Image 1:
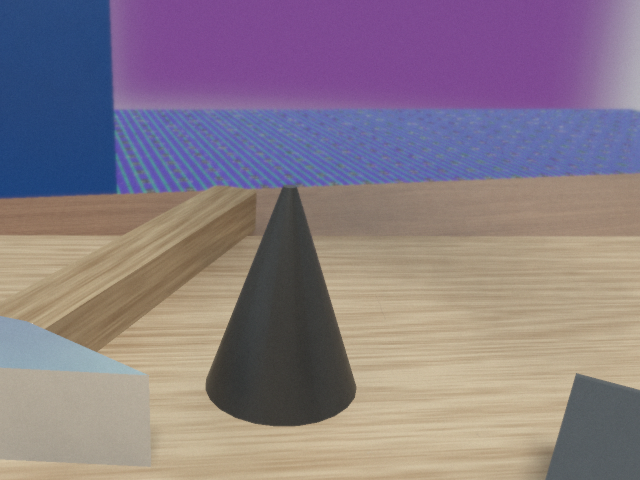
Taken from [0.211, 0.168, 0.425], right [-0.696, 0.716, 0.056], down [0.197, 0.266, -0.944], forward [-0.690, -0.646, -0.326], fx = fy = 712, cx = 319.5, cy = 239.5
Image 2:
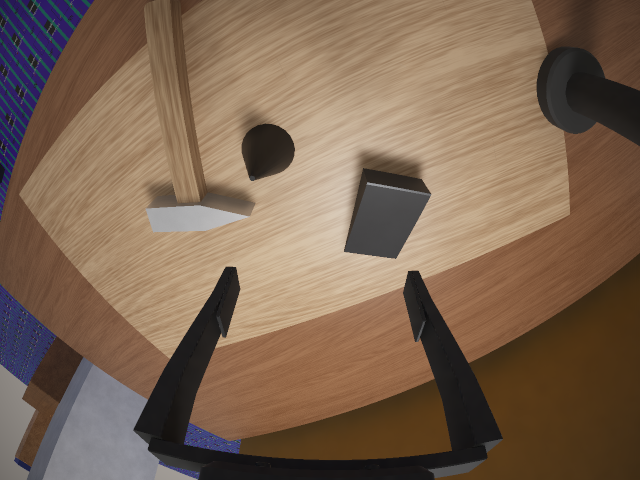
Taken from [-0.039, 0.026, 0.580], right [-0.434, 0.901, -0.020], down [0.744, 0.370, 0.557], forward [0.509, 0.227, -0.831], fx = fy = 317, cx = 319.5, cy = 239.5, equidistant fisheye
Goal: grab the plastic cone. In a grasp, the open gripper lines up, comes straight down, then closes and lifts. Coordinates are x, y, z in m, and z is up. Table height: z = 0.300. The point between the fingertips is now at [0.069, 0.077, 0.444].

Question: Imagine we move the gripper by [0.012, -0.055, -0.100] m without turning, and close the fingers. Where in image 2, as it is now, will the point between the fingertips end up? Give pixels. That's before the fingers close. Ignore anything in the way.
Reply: [257, 187]

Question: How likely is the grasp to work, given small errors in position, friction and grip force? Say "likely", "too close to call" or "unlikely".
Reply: unlikely

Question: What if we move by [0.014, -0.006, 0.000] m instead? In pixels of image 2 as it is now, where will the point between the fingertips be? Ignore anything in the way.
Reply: [301, 292]

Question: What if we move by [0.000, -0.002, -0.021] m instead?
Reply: [319, 257]

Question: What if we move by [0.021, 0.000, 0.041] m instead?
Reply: [302, 358]

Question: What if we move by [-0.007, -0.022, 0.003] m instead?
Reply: [290, 263]
